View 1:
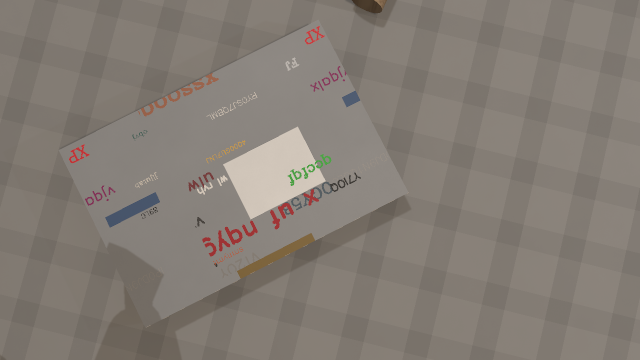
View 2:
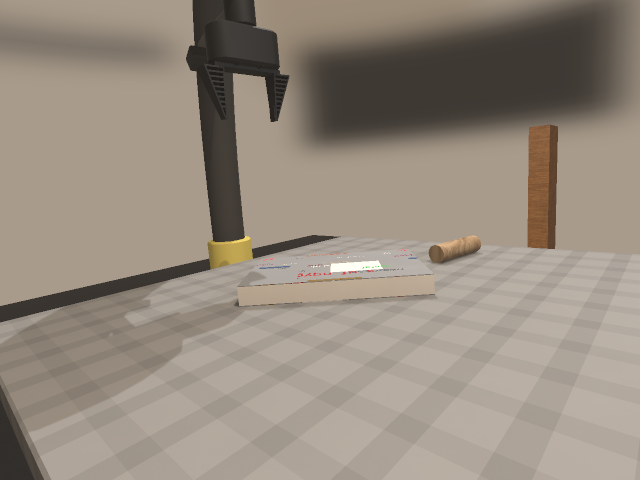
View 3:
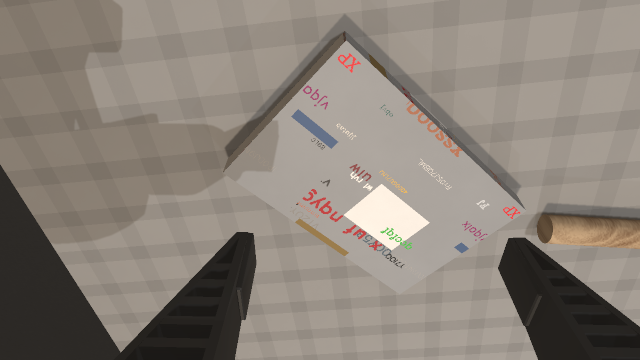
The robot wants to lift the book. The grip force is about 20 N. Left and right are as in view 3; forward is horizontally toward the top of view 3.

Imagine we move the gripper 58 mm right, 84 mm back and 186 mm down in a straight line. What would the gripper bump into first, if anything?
Nothing
